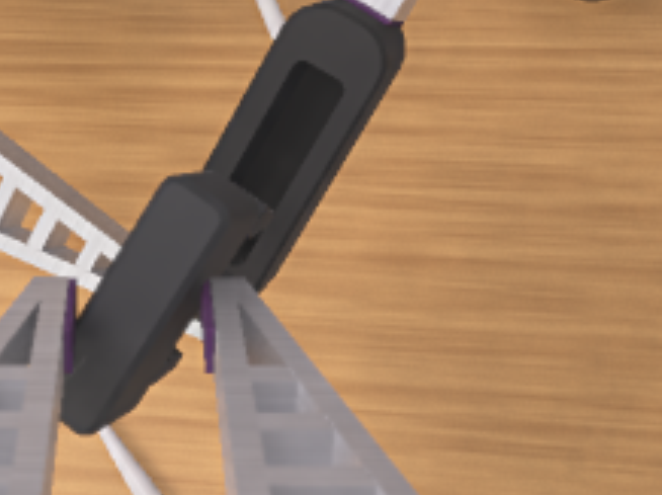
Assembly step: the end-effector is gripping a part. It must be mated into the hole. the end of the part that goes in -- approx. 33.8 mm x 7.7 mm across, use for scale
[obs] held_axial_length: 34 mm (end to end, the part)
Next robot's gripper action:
Swing the part's back end 8.3 degrees toward the bottom of the picture, pivoting on its leading end. Shift the part 7.4 mm right and 16.5 mm toward the top of the picture. Then push it straight in.
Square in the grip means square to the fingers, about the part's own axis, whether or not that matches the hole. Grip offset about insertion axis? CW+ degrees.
+32.5°
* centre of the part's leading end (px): (204, 279)
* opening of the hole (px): (268, 166)
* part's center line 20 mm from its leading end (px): (161, 295)
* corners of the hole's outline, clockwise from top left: (298, 55), (348, 85), (240, 270), (193, 241)
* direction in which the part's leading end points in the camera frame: [0.34, -0.07, 0.94]
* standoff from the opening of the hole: 10.7 mm
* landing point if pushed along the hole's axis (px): (222, 262)
